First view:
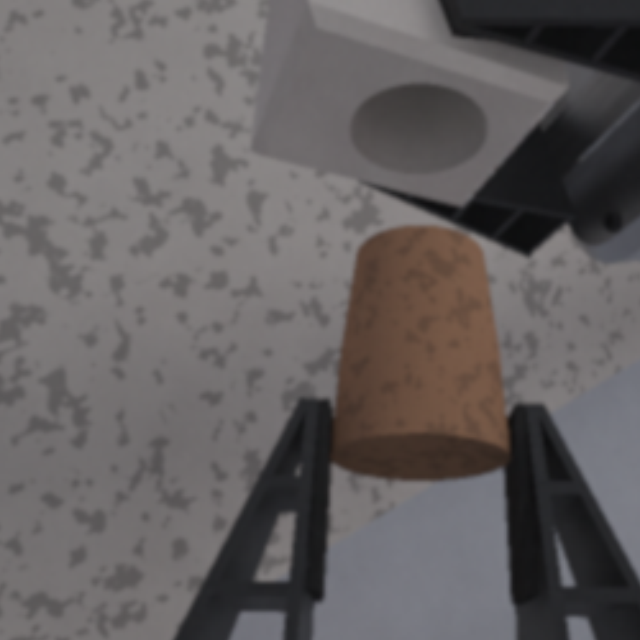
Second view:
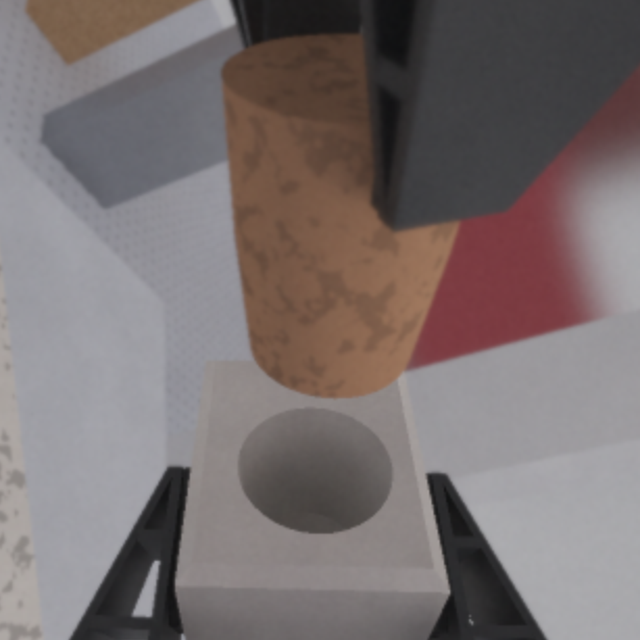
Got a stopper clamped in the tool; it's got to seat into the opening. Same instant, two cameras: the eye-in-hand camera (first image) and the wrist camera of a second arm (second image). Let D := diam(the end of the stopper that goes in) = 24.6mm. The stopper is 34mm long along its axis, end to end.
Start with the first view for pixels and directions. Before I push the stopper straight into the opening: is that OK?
Yes. It's lined up and straight, so guide it straight in.
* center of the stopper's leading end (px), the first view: (419, 259)
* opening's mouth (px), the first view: (418, 132)
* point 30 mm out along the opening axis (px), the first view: (420, 275)
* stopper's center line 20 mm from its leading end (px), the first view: (419, 372)
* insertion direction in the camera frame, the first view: [0.00, -0.88, 0.47]
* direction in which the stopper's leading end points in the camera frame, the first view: [0.01, -0.88, 0.47]
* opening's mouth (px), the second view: (315, 465)
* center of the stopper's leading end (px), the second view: (329, 340)
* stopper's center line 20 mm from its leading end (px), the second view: (344, 203)
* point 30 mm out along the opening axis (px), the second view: (330, 323)
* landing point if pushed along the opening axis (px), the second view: (315, 464)
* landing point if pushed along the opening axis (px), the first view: (418, 132)

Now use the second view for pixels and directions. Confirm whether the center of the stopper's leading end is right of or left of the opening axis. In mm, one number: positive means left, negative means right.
-0.1
